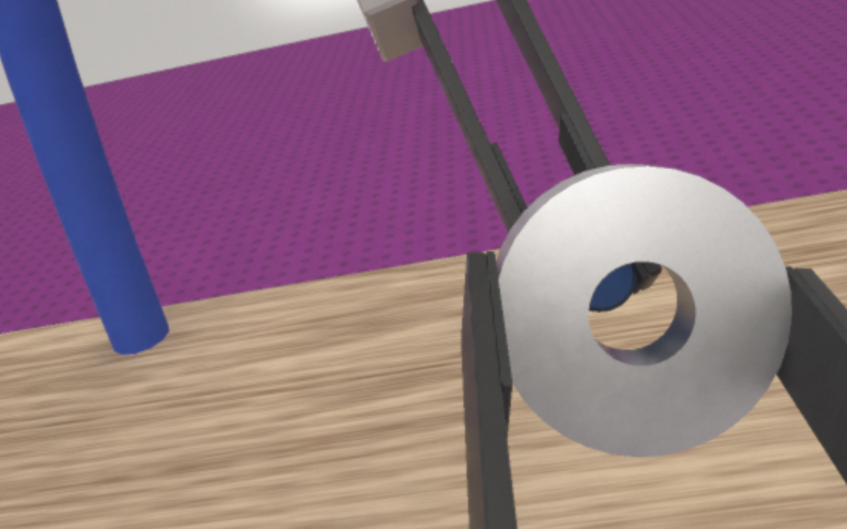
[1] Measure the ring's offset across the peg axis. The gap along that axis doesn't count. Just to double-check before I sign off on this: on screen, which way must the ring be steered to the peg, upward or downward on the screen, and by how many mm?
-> Upward, 0.9 mm
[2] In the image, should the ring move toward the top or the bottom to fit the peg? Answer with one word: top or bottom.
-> top
